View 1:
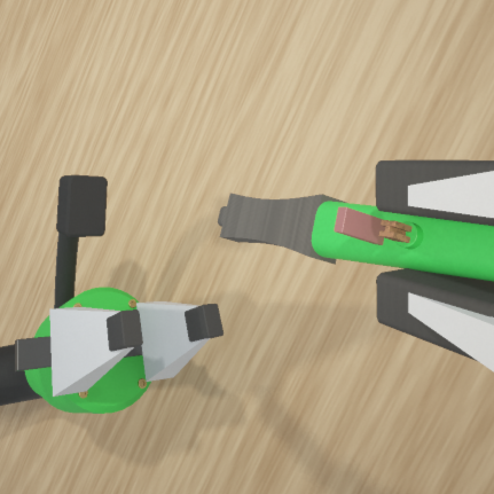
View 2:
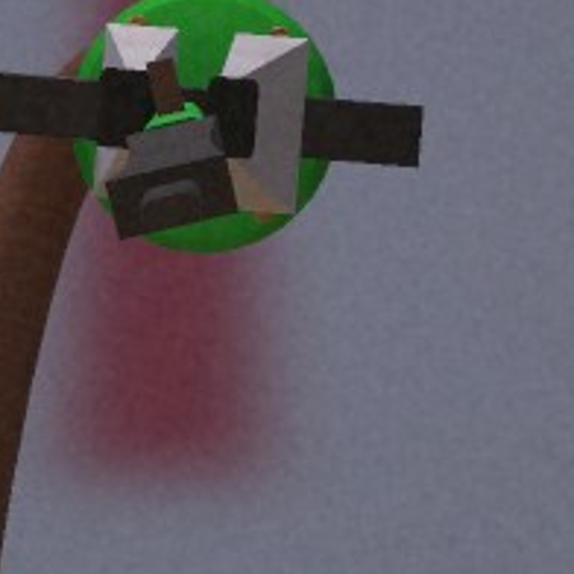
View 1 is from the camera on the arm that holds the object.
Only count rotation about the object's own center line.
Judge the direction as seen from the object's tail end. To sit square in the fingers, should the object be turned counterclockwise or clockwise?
counterclockwise

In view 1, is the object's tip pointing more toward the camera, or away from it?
away

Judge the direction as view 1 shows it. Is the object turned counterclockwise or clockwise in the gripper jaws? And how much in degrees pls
clockwise, 18 deg
